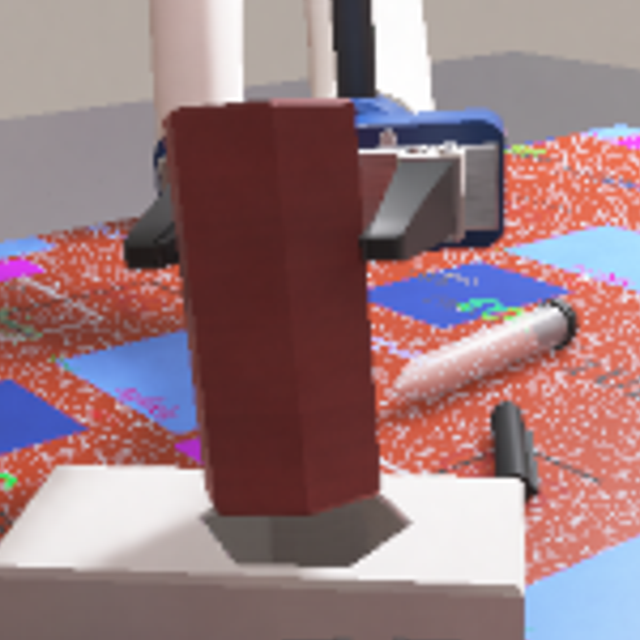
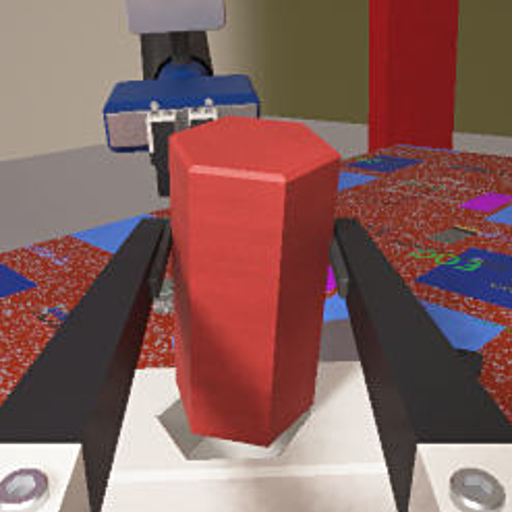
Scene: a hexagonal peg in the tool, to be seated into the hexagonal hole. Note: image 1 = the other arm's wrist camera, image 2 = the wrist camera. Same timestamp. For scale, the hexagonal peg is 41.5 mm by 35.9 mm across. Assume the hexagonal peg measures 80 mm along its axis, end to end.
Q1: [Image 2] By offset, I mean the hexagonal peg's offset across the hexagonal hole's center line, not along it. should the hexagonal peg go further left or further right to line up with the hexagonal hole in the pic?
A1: further left
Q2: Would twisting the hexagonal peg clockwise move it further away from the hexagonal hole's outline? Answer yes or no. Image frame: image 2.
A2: Yes
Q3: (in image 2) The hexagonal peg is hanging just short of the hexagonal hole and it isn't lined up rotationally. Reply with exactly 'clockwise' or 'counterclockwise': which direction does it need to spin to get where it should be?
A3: counterclockwise
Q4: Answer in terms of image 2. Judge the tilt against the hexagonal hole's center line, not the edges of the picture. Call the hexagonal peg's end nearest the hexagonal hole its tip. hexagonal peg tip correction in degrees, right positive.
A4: 4
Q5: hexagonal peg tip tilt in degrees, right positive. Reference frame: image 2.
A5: -4
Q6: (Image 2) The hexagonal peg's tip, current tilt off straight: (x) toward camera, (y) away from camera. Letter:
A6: y
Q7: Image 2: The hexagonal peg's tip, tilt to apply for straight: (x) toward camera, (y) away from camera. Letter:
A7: x
